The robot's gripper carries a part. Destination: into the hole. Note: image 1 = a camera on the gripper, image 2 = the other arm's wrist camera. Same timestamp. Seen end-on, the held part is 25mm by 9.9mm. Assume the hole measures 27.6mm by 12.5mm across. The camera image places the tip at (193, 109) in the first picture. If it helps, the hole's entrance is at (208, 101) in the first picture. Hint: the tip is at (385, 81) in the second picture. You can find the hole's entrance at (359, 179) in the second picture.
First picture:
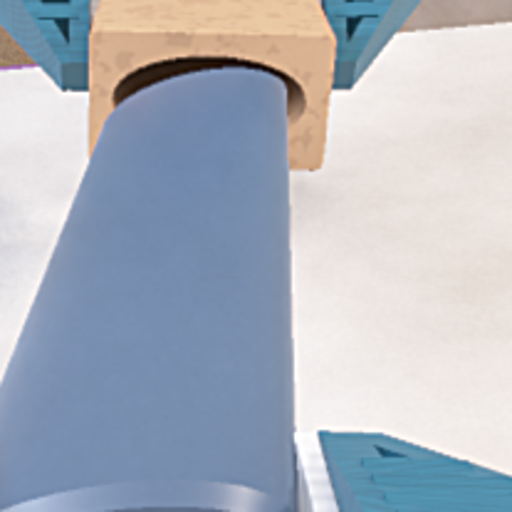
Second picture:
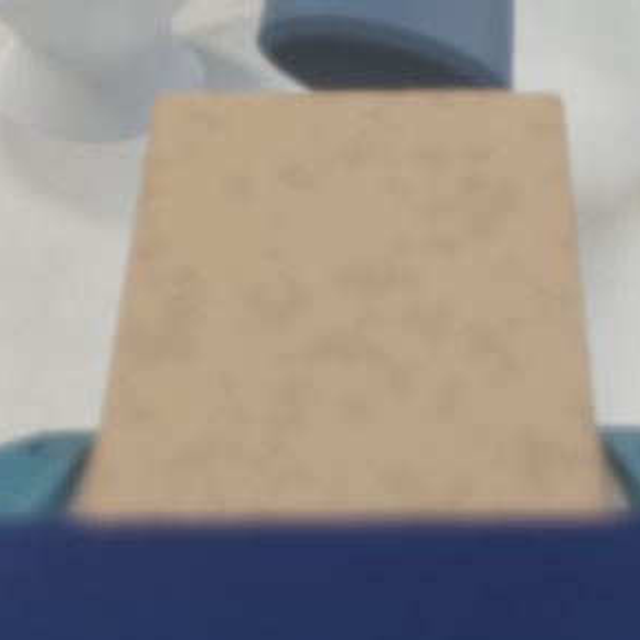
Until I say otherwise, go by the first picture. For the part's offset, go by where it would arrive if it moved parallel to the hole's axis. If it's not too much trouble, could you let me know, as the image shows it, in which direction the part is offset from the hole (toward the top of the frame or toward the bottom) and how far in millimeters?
Toward the top of the frame, 1.6 mm
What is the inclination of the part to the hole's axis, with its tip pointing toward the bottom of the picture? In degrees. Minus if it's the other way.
-1
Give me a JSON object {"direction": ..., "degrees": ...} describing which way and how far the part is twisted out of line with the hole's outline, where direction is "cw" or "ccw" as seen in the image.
{"direction": "ccw", "degrees": 15}
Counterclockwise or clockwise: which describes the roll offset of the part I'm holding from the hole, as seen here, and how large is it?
Counterclockwise, 15°.
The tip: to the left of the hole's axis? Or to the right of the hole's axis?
left
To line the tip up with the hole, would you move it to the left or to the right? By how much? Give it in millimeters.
right, 2.3 mm
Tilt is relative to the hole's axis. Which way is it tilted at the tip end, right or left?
right
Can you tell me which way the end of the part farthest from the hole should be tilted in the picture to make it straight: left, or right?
Right
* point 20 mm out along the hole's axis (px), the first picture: (211, 140)
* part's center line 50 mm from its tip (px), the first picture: (168, 239)
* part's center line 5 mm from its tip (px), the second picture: (389, 47)
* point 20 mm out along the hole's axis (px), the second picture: (363, 38)
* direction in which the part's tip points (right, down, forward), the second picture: [-0.09, 0.85, -0.52]
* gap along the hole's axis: 11.3 mm
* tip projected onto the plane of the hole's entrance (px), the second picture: (384, 165)
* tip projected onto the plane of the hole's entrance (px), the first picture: (193, 89)
